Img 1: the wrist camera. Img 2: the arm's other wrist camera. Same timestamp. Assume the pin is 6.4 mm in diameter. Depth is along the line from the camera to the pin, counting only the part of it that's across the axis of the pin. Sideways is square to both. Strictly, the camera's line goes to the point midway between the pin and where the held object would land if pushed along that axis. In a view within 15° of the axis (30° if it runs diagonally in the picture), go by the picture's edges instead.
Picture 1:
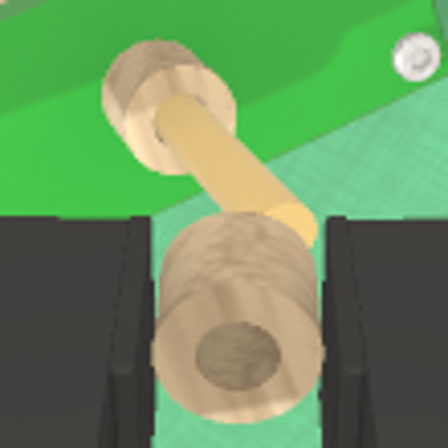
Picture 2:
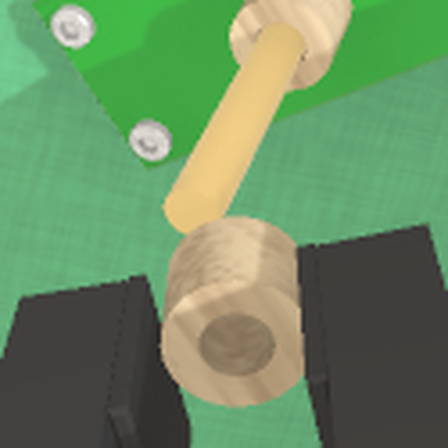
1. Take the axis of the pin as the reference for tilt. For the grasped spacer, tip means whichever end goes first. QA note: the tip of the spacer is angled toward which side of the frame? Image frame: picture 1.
Right
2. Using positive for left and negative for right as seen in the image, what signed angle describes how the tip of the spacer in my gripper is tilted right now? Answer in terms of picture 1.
-18°
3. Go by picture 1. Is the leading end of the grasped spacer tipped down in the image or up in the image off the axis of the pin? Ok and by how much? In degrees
Up, 7 degrees
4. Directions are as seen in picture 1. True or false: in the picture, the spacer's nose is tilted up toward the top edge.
True
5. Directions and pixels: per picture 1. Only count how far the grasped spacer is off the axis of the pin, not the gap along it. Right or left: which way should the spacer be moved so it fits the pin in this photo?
right
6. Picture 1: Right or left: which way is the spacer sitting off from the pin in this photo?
left
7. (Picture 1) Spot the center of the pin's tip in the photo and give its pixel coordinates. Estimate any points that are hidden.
(286, 233)
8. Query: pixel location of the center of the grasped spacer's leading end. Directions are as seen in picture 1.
(238, 276)
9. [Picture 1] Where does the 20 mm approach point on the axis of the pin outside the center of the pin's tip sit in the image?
(367, 318)
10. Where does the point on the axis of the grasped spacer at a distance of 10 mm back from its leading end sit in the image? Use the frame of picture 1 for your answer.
(237, 339)
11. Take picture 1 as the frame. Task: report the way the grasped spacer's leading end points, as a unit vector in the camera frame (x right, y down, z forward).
[0.00, -0.27, 0.96]
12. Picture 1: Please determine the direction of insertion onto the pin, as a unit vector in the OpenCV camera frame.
[-0.32, -0.14, 0.94]
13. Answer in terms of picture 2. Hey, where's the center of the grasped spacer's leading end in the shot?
(237, 276)
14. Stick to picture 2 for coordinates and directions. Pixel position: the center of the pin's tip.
(192, 213)
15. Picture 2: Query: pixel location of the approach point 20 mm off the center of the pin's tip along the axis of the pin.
(126, 336)
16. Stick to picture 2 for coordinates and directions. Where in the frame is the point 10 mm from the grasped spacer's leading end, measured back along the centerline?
(237, 330)
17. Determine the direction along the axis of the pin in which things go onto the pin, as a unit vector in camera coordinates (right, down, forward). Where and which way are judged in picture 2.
[0.28, -0.44, 0.86]
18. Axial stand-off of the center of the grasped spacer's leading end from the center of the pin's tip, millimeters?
9.7 mm
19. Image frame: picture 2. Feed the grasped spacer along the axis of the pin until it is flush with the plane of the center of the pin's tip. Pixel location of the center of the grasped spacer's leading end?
(263, 218)
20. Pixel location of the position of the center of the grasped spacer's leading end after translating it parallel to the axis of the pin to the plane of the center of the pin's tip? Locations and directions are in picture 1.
(206, 236)
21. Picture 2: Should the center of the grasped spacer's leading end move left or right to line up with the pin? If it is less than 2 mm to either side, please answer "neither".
Left
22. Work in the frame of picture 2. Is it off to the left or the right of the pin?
right
